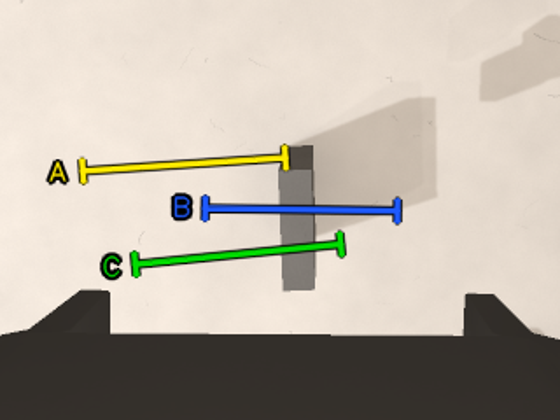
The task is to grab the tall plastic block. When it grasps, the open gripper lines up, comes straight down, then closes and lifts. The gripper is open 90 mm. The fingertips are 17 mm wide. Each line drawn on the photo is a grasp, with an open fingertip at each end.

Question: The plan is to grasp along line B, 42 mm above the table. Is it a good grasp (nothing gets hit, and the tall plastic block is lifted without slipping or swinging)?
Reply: Yes
